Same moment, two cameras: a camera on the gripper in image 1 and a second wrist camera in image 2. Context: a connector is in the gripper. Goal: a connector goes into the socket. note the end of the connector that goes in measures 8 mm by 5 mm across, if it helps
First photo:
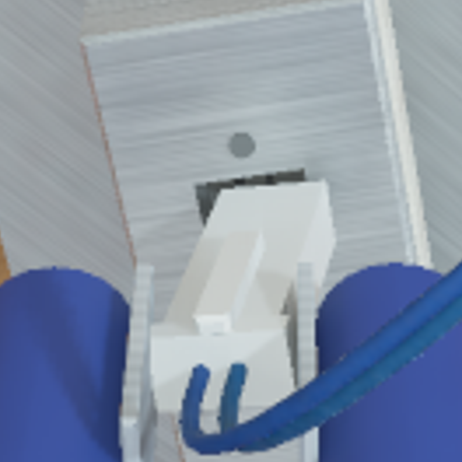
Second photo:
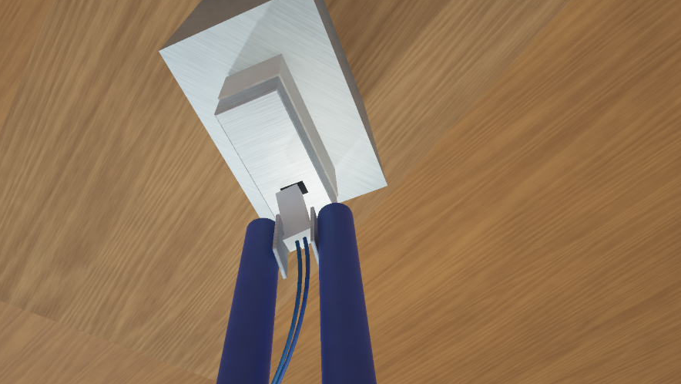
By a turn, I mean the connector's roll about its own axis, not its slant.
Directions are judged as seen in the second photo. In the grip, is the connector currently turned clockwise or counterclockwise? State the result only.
counterclockwise
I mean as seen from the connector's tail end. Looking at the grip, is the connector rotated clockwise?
no
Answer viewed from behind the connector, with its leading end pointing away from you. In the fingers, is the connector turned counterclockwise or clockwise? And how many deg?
counterclockwise, 8°
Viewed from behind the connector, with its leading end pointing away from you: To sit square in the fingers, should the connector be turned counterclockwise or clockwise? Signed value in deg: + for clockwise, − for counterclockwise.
8
